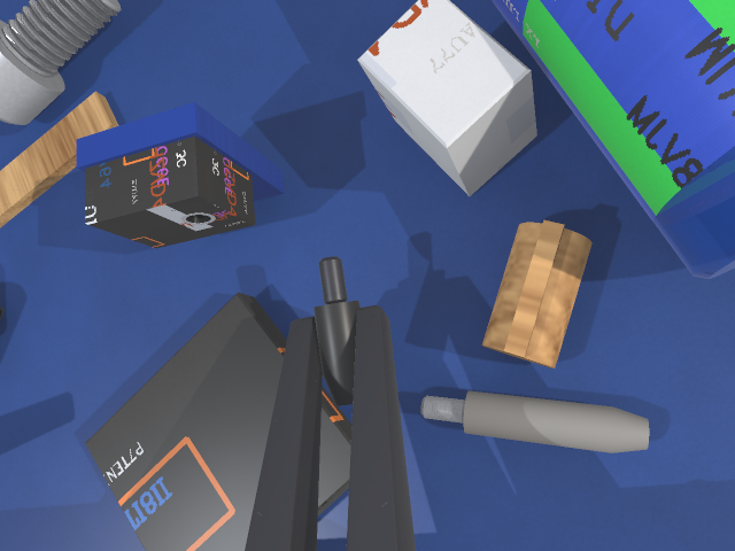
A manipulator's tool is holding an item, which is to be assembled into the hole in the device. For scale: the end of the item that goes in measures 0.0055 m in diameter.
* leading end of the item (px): x=329, y=258
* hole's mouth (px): x=198, y=218
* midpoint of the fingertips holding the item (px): x=340, y=317
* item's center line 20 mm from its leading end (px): x=341, y=342
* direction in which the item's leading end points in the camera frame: [-0.15, -0.98, 0.09]
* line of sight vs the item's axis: 82°
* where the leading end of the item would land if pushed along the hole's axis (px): x=322, y=196
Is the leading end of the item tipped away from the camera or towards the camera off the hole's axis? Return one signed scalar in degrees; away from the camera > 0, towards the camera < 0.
-7
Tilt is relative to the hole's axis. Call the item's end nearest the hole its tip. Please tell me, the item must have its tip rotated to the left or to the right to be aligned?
To the right.
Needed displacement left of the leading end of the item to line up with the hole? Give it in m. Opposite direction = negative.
0.0303
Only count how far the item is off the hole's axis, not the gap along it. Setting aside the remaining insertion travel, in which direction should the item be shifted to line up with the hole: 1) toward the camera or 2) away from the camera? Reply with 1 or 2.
2
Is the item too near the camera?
Yes
